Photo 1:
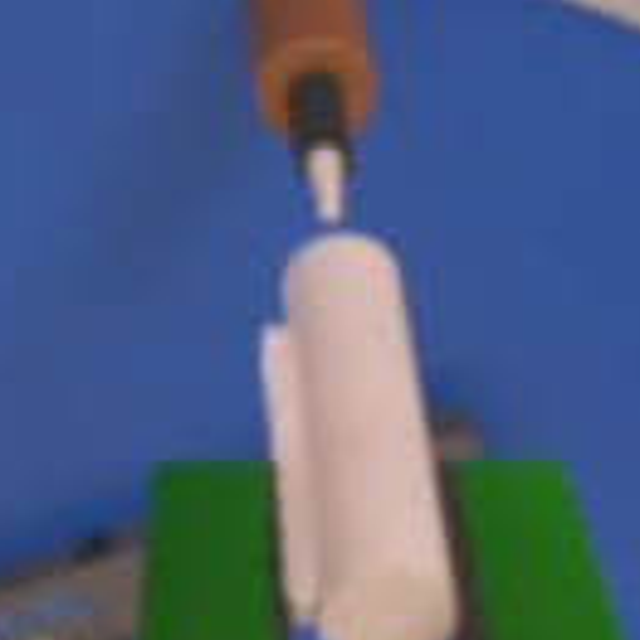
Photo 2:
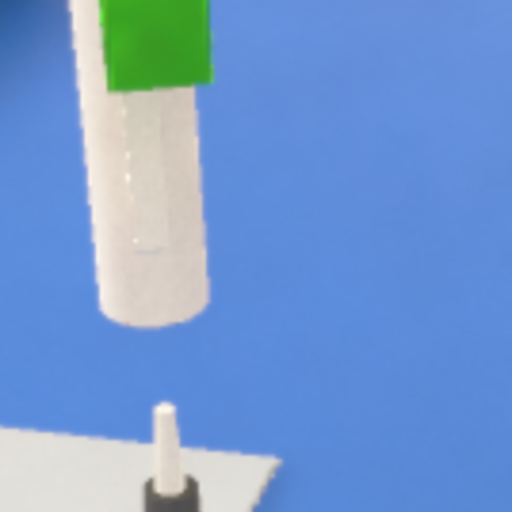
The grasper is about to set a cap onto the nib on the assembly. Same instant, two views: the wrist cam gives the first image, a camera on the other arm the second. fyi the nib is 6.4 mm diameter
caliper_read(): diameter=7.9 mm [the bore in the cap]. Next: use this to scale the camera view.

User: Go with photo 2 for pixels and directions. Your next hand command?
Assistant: It's lined up and straight, so slide it straight on.
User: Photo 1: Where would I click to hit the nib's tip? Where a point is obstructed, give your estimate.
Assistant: (330, 211)
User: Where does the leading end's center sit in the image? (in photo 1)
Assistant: (340, 280)
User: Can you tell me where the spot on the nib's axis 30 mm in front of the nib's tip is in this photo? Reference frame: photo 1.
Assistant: (356, 405)
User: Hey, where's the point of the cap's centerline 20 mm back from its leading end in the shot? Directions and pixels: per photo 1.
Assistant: (359, 416)
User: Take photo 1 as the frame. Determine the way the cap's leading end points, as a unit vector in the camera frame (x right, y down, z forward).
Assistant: [-0.03, -0.65, 0.76]
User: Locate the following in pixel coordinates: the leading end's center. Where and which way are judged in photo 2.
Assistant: (154, 303)
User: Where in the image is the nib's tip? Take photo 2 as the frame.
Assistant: (164, 409)
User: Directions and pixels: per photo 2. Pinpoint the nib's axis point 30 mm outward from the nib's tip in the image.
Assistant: (141, 123)
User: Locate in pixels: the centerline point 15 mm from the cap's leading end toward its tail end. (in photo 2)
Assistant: (142, 157)
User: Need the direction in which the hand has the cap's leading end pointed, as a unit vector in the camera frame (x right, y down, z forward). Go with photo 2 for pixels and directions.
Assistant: [0.07, 0.76, 0.65]
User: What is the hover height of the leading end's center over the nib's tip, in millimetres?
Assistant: 11.7
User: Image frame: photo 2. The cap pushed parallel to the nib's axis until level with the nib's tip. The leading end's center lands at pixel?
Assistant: (163, 409)
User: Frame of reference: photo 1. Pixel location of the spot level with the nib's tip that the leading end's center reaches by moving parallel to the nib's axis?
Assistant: (330, 211)
